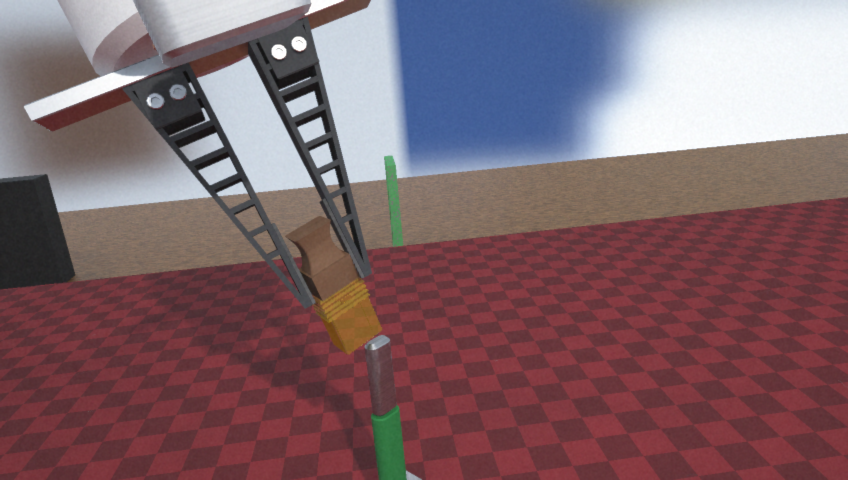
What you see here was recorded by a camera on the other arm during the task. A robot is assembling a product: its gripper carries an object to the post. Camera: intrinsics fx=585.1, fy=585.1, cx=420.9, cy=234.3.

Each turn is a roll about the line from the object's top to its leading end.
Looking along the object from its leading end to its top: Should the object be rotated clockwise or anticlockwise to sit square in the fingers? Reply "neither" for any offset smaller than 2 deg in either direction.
Anticlockwise
